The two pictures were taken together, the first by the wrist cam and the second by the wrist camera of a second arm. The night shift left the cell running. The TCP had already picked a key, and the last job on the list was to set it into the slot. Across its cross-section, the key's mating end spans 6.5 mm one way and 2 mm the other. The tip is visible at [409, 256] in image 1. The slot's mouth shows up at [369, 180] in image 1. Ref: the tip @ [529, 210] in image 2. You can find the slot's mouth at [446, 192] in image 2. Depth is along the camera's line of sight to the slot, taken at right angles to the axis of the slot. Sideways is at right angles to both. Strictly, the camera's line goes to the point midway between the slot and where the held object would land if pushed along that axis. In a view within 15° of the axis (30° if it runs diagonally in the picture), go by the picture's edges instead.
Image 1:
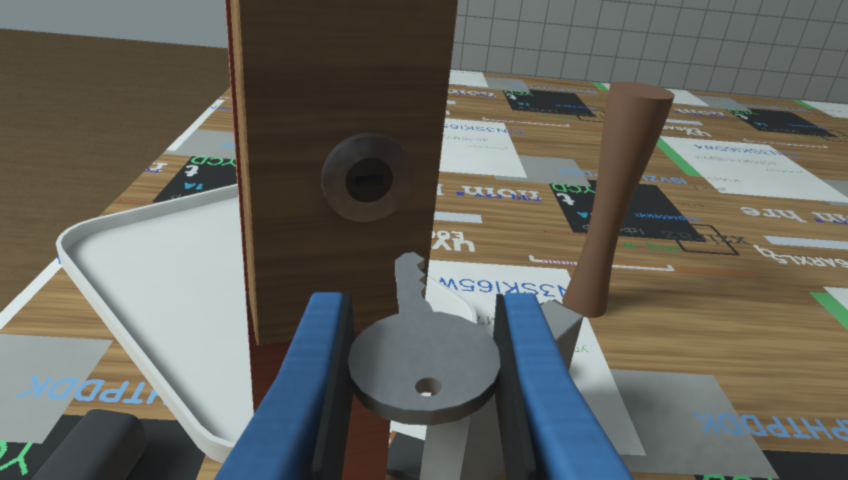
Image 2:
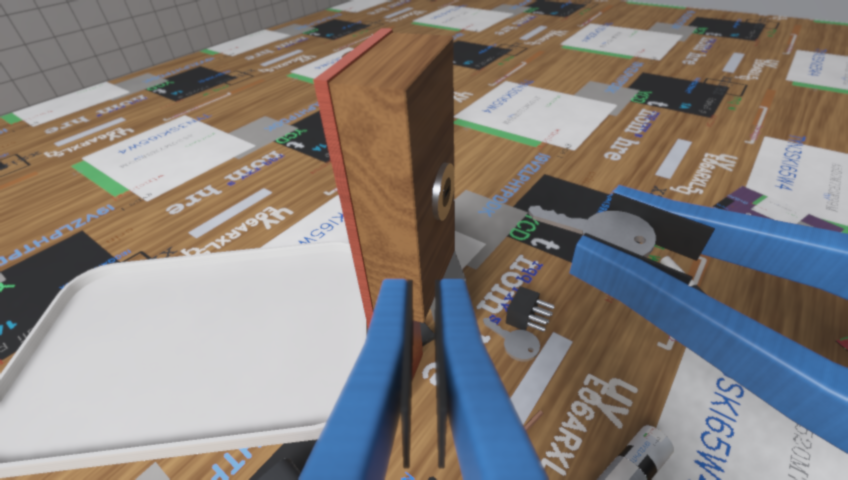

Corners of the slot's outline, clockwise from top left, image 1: [355, 176], [383, 174], [382, 184], [355, 186]
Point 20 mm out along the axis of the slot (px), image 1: [391, 215]
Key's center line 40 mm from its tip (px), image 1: [427, 388]
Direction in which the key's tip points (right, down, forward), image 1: [-0.09, -0.48, 0.87]
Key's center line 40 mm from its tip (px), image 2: [635, 241]
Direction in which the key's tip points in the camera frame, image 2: [-0.84, -0.31, 0.45]
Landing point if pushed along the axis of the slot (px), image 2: [446, 197]
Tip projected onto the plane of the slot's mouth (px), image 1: [369, 189]
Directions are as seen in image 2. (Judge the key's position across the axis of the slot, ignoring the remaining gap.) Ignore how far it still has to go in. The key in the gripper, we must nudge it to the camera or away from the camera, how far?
To the camera, 1.5 mm.
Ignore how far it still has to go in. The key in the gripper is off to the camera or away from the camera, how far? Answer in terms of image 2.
Away from the camera, 1.5 mm.
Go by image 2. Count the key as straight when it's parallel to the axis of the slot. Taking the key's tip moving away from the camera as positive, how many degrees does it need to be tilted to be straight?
-11.9°
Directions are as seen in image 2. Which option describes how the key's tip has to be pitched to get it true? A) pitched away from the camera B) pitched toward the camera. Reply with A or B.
B
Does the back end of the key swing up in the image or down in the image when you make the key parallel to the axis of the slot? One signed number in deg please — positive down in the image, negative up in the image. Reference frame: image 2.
-7.5
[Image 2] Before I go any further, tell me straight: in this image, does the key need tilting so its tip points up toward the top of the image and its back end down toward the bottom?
No
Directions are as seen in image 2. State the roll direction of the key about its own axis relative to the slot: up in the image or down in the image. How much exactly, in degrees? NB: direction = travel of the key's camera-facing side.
Down, 5.5°
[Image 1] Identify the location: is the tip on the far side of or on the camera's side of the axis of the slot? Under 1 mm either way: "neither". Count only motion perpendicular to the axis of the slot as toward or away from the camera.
Far side
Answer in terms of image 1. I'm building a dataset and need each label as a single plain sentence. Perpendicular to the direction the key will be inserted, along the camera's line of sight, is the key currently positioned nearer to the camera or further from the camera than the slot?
It is positioned further from the camera.
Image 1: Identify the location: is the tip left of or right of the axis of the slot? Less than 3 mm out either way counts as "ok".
ok
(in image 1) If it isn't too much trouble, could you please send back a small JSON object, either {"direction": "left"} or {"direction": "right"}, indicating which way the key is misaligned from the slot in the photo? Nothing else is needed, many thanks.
{"direction": "left"}
